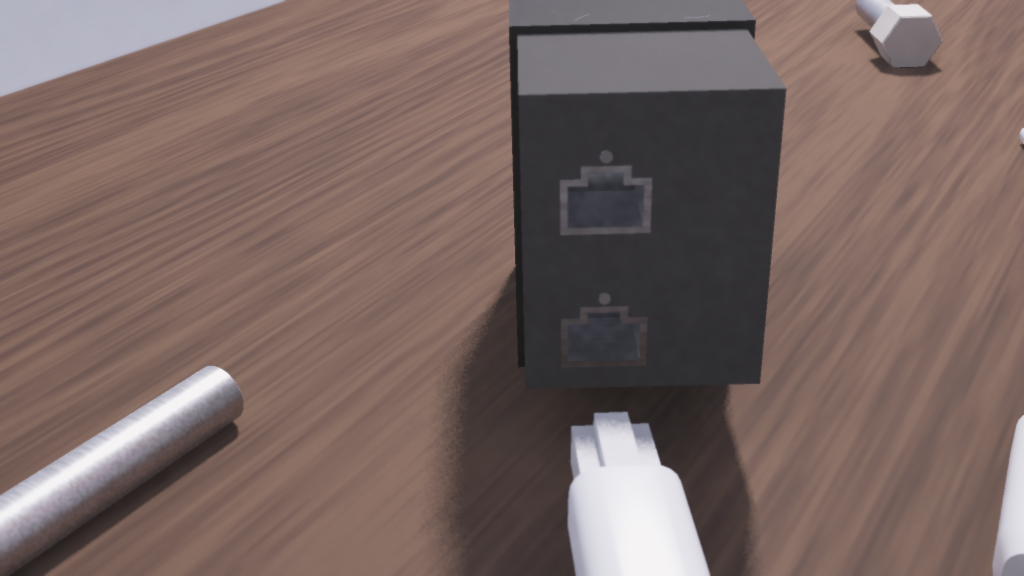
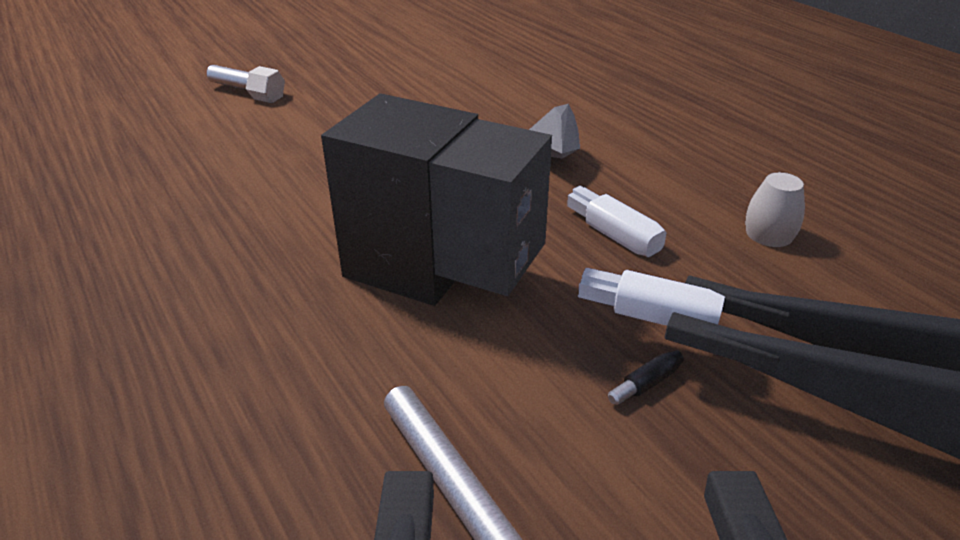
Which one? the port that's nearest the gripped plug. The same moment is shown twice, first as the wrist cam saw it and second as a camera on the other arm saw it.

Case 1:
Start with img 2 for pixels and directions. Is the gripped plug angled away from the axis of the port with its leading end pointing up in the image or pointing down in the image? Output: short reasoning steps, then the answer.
Leading end at (582, 282)
50 mm back along its center line: (709, 312)
If it were straight, that would be at (708, 317)
The difference has a component of 5.2 px up in the image
At about 2.64 px/mm, that's 5.2 / 2.64 = 2.0 mm
Its tail end leans asin(2.0 / 50) = 2° that way, so its leading end points down in the image
So: down
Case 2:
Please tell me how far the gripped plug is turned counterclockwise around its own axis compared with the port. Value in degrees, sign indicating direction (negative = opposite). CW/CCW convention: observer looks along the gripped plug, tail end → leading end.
-1
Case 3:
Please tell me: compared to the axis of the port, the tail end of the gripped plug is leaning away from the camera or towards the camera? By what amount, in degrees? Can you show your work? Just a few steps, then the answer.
If it were straight, the gripped plug would be seen about 78° from end-on
It's seen about 80° from end-on
Its tail end leans 80 - 78 = 2° away from the camera, so its leading end points towards the camera
So: away, 2°
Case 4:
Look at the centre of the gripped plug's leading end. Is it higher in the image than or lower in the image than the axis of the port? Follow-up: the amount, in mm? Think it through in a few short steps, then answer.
Leading end at (582, 282), port at (521, 260)
Gap along the axis ≈ 27.0 mm
Pushed straight in, it lands at (520, 264)
Its miss has a component of 4.5 px down in the image
Scale that way ≈ 2.42 px/mm
Offset = 4.5 / 2.42 = 1.9 mm
So: lower, 1.9 mm
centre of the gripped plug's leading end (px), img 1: (608, 441)
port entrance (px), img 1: (603, 342)
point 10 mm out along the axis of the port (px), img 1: (608, 373)
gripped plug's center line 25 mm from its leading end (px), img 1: (634, 551)
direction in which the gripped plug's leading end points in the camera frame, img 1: [-0.06, -0.47, 0.88]
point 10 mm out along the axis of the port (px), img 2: (544, 266)
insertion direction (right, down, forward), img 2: [-0.90, -0.26, 0.35]
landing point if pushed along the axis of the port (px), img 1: (597, 350)
